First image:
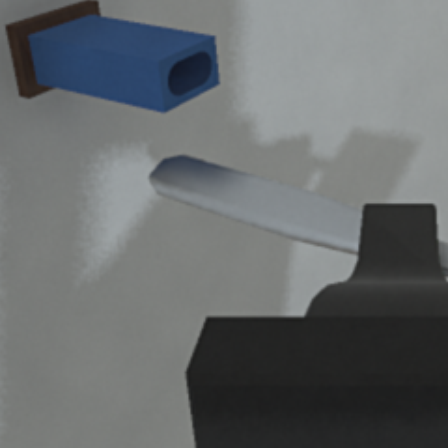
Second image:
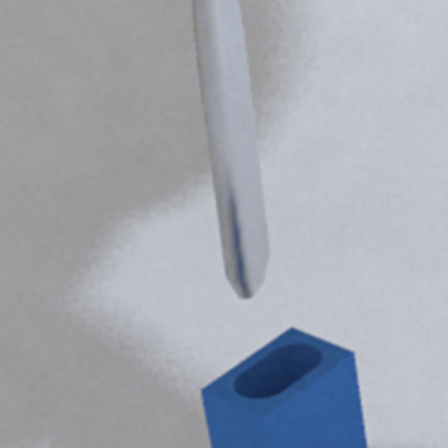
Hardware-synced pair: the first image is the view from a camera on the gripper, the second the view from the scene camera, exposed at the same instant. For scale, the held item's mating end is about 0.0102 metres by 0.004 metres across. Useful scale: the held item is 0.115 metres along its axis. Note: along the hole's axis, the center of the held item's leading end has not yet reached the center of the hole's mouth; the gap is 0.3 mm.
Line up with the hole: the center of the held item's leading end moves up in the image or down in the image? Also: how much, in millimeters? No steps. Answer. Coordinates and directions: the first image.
Up, 21 mm

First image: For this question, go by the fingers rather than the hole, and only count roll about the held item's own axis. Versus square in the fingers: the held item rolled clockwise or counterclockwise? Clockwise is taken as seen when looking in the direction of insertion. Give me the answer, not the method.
Counterclockwise

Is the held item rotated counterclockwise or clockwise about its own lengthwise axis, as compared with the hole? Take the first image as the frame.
Counterclockwise

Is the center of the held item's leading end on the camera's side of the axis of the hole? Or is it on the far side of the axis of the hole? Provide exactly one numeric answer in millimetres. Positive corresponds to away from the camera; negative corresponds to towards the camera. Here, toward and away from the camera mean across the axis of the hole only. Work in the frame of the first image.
-2

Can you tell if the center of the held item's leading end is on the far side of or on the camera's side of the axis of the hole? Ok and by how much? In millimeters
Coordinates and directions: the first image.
Camera's side, 2 mm

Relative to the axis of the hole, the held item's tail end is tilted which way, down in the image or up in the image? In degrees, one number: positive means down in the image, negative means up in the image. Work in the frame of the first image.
1

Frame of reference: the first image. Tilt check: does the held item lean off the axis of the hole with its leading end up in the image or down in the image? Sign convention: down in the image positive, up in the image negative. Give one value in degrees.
-1

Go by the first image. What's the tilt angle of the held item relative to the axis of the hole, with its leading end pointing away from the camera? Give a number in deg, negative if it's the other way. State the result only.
2

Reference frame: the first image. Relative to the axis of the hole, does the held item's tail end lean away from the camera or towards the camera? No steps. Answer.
Towards
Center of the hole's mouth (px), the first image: (190, 73)
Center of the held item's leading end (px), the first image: (158, 170)
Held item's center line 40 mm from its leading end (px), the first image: (319, 220)
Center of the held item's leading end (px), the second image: (251, 288)
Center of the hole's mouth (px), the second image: (278, 370)
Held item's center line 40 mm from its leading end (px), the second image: (217, 23)
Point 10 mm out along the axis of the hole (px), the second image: (268, 307)
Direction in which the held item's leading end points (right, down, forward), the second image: [-0.01, 0.83, 0.55]
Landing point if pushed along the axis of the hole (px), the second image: (251, 289)
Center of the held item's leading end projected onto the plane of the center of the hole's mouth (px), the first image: (157, 169)

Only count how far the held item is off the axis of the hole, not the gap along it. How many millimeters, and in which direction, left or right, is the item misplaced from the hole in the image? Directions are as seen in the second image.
2 mm, left

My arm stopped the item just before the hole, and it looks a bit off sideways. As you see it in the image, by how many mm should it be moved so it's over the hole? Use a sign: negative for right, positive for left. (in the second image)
-2 mm

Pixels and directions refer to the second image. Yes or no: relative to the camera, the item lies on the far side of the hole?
Yes

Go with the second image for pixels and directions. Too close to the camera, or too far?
Too far.
